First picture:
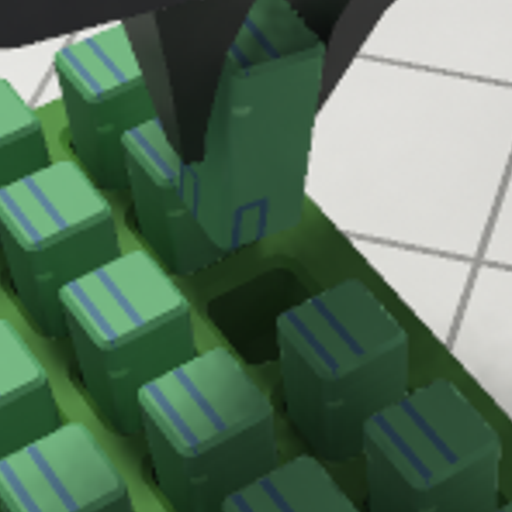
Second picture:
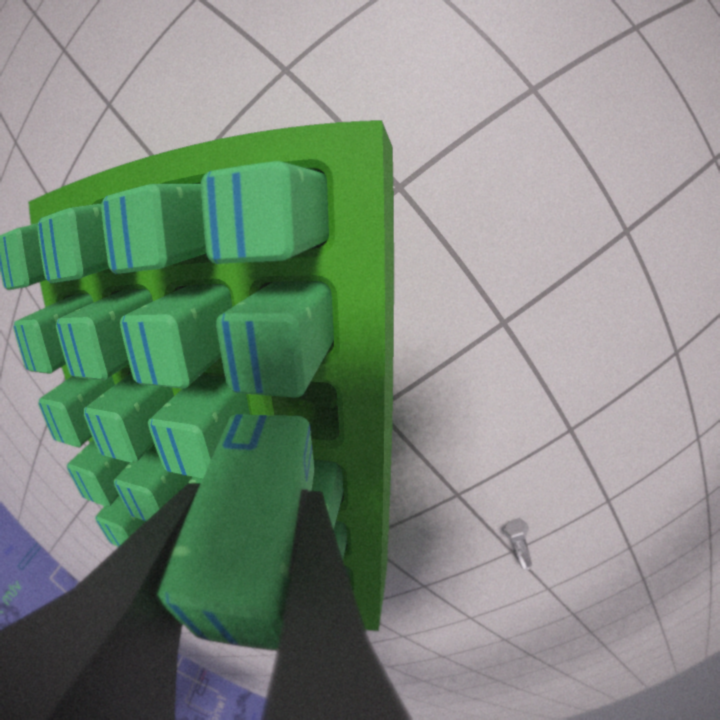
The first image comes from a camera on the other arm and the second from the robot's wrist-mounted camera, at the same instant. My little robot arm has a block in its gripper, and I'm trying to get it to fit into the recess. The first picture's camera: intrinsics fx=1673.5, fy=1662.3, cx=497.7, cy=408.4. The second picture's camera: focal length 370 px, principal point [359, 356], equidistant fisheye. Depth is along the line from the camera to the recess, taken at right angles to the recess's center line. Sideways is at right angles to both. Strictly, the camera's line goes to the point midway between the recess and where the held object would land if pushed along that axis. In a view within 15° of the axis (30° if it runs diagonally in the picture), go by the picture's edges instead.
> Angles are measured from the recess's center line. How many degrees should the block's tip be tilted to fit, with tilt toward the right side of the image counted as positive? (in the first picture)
9°
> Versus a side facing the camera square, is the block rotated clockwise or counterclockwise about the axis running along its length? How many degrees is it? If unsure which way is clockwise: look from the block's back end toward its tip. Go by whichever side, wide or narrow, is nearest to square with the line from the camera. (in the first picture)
34° counterclockwise
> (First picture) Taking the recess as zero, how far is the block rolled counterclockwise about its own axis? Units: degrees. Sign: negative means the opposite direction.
-2
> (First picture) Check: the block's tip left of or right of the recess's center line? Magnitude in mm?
2.4 mm left
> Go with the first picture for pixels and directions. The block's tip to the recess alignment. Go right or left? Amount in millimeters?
2.4 mm right
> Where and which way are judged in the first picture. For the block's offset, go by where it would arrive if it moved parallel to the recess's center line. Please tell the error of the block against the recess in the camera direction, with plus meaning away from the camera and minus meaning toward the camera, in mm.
+5.1 mm
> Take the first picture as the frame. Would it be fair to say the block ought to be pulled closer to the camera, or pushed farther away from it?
pulled
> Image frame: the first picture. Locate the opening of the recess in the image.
[267, 309]
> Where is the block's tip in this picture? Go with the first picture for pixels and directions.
[239, 209]
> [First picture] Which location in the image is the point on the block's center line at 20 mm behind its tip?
[248, 116]
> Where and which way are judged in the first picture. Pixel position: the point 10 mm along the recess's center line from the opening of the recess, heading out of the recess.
[262, 269]
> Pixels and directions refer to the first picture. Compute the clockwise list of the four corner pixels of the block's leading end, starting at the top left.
[181, 194], [254, 169], [296, 224], [222, 250]
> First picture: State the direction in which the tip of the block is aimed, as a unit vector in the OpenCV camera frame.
[-0.19, 0.59, 0.78]
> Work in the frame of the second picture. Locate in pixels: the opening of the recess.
[303, 414]
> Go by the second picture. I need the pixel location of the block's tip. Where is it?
[273, 443]
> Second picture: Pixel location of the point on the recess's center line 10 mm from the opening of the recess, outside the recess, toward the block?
[290, 439]
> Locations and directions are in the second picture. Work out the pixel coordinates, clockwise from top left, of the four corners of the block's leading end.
[234, 415], [304, 417], [310, 469], [246, 466]
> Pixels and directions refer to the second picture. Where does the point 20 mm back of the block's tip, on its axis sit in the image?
[250, 529]
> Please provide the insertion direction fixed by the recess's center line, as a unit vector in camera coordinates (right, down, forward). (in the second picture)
[0.14, -0.40, 0.91]
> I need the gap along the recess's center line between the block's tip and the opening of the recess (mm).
19.3
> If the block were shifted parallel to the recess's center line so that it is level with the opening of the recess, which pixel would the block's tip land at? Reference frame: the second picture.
[301, 394]
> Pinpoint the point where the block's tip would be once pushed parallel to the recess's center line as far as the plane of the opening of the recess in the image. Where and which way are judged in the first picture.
[250, 287]
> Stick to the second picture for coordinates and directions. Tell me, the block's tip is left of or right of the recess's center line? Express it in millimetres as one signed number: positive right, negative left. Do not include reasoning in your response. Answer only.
-2.7
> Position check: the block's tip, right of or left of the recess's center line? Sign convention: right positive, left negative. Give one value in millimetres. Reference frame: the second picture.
-2.7
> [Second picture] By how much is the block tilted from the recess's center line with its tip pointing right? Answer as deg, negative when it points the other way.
-9
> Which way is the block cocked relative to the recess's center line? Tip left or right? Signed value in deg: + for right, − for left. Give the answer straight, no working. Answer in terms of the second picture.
-9
